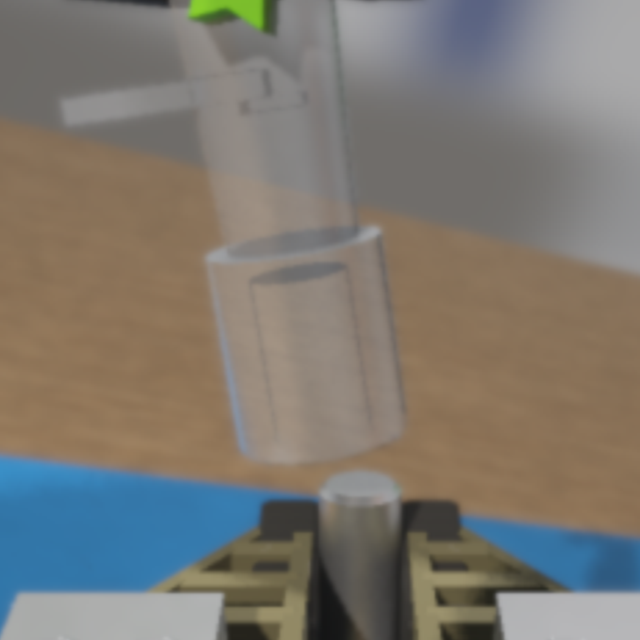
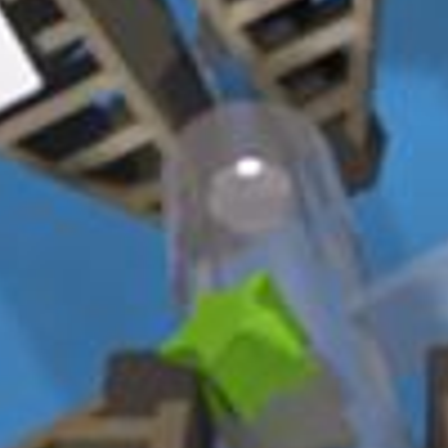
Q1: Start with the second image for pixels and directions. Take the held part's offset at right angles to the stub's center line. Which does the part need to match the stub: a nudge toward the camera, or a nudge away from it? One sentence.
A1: It needs a nudge away from the camera.
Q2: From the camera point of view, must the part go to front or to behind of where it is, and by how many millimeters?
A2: To behind, 7 mm
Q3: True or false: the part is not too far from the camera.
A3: True
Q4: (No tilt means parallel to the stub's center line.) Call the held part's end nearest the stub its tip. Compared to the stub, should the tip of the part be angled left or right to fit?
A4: Right.
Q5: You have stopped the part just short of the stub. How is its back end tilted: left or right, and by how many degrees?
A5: Right, 7°
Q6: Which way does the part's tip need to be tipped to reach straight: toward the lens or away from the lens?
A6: Toward the lens, by 5°.
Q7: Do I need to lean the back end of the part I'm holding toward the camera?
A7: No.
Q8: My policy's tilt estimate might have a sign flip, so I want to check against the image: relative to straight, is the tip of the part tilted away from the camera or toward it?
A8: The tip is tilted away from the camera.
